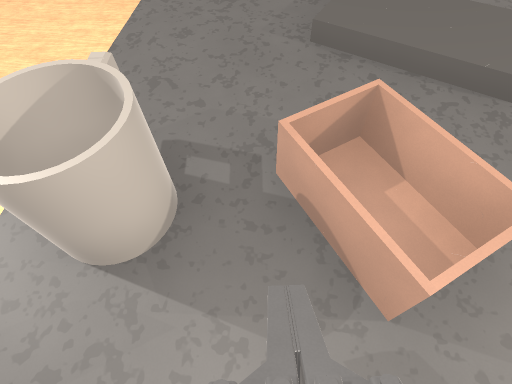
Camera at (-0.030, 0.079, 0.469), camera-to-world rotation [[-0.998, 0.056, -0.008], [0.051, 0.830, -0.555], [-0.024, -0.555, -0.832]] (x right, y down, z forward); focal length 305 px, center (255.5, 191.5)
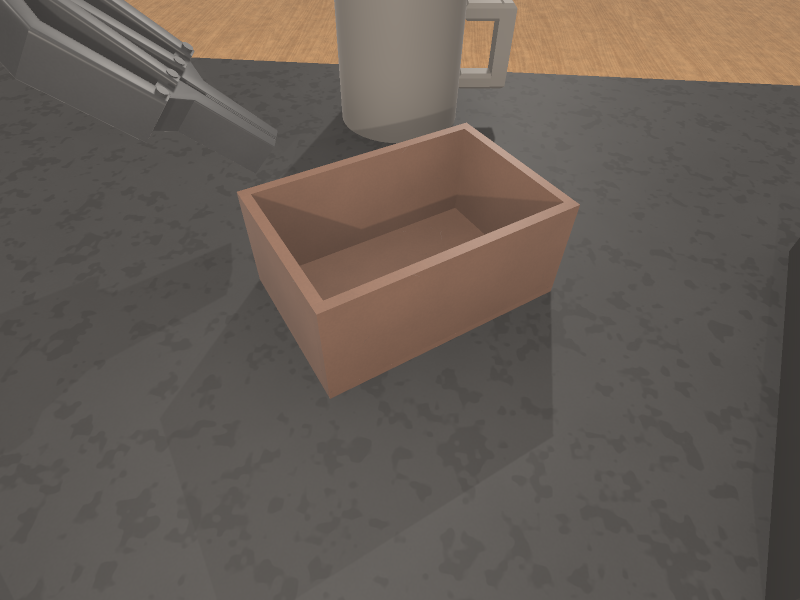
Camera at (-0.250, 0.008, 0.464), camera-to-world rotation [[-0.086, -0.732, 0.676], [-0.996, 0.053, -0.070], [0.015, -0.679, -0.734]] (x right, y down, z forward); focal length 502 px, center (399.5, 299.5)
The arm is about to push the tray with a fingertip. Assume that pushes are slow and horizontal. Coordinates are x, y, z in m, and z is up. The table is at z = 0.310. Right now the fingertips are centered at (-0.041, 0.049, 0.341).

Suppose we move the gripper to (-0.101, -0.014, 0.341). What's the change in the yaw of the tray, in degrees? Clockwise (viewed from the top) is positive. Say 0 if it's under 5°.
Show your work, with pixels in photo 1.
The push goes from (286, 303) to (389, 171).
In photo 1, it goes mostly up.
The center of mass is at (380, 193). Projected to the push's height, it's at (388, 178).
The push's line passes through the center of mass.
Pushing up, through the center of mass, slides it with almost no turn.
Answer: 0
